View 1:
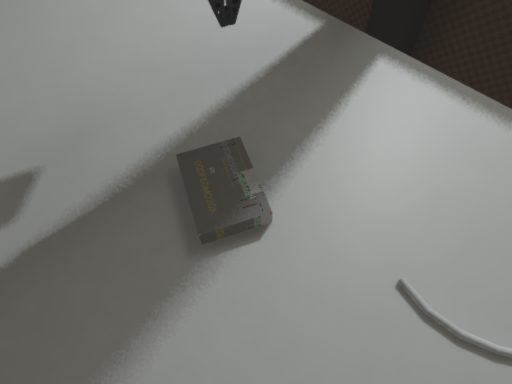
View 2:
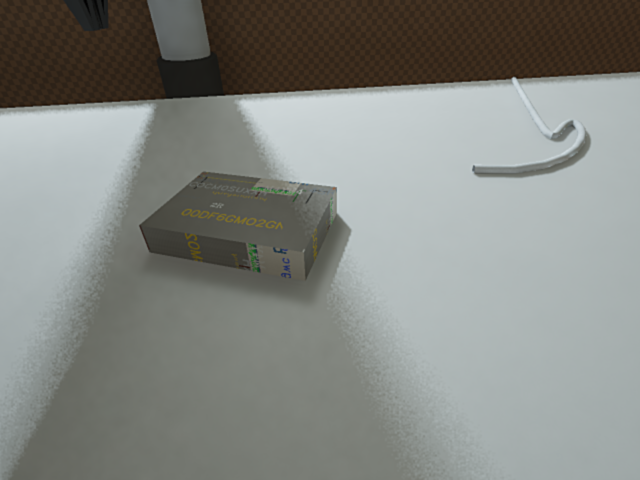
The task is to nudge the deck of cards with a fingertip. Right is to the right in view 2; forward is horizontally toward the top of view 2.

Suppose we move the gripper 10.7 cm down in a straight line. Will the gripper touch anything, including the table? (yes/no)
yes
